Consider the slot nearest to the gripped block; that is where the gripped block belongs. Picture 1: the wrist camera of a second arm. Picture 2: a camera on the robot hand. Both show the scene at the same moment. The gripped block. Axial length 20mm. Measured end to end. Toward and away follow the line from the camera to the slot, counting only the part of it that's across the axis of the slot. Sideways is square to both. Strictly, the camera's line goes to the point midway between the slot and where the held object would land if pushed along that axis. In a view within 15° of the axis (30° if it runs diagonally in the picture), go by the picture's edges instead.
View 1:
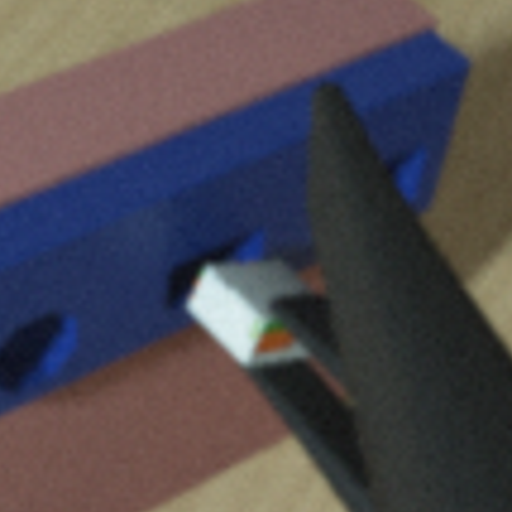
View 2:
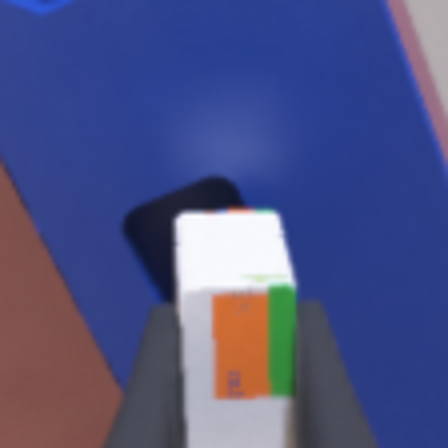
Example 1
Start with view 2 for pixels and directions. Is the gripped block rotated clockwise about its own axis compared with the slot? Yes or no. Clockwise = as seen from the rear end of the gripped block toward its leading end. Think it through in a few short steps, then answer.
Across its leading end, its midline runs from [178, 313] to [279, 309]
Matched to the slot, that would run from [182, 330] to [275, 291]
So it's rolled about 22° clockwise
Answer: Yes
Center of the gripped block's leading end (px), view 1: [234, 283]
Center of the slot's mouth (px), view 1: [215, 268]
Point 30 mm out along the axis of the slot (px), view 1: [298, 356]
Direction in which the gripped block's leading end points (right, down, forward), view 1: [-0.55, -0.58, 0.60]
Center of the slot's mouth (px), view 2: [217, 291]
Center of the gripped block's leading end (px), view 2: [228, 311]
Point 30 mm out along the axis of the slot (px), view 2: [216, 412]
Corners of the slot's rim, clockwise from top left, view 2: [113, 216], [228, 167], [315, 362], [206, 404]
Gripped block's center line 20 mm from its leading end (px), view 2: [239, 389]
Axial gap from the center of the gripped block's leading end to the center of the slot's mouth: 6.9 mm
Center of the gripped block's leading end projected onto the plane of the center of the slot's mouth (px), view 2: [228, 286]
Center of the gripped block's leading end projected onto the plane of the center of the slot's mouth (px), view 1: [215, 264]
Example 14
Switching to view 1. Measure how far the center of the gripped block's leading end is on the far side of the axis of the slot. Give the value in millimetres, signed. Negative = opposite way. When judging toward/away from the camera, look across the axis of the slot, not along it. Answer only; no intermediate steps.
-1.3
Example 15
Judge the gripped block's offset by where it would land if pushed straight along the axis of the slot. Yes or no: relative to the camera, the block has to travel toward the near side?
No
